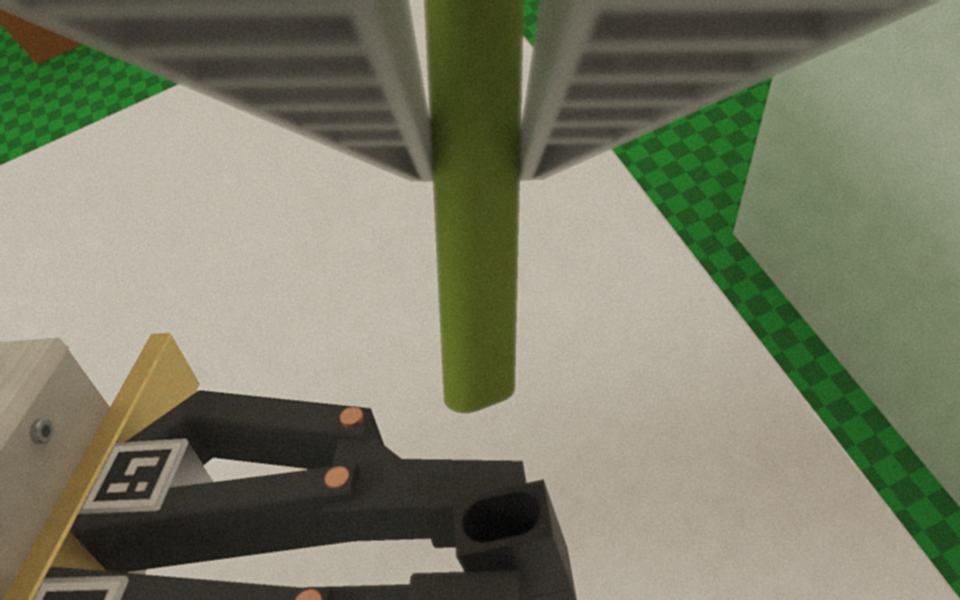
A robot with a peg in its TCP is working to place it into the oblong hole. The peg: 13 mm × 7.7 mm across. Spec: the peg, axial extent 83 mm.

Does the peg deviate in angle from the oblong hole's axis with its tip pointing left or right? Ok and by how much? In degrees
left, 16°
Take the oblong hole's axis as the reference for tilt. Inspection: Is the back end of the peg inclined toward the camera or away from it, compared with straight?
The back end is inclined 3° away from the camera.
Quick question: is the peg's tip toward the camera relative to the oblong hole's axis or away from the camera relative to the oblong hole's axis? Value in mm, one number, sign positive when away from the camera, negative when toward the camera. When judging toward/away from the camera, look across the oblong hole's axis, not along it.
14.6
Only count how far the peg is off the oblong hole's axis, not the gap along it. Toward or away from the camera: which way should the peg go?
Toward the camera
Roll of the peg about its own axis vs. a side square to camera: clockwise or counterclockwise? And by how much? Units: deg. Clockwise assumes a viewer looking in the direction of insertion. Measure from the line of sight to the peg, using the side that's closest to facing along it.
counterclockwise, 28°
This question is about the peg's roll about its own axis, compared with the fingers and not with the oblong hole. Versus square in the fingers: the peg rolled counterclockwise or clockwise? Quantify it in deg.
counterclockwise, 28°
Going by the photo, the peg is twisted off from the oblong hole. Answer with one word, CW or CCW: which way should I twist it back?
CW
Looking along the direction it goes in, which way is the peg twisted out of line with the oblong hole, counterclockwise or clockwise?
It's twisted 26° counterclockwise out of line.
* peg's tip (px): [479, 393]
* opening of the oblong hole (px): [501, 516]
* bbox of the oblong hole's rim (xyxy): [462, 491, 540, 542]
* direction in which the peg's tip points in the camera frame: [0.01, 0.83, 0.56]
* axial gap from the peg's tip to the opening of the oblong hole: 14.3 mm
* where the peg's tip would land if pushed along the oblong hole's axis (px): [499, 443]
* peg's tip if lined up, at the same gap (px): [479, 467]
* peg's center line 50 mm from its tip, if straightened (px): [380, 141]
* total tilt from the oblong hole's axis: 16°
